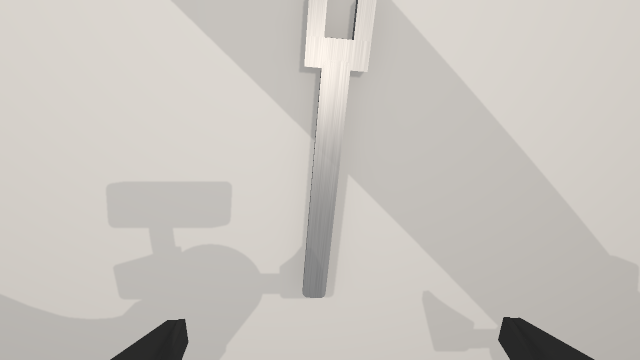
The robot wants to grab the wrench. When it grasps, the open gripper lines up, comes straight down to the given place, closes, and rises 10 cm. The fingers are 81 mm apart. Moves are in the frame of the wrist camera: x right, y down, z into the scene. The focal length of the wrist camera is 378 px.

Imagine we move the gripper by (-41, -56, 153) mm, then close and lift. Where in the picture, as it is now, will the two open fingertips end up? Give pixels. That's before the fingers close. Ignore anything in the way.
(206, 153) and (329, 154)

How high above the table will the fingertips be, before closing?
3 mm

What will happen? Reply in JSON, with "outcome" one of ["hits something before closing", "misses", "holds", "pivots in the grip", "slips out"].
{"outcome": "hits something before closing"}
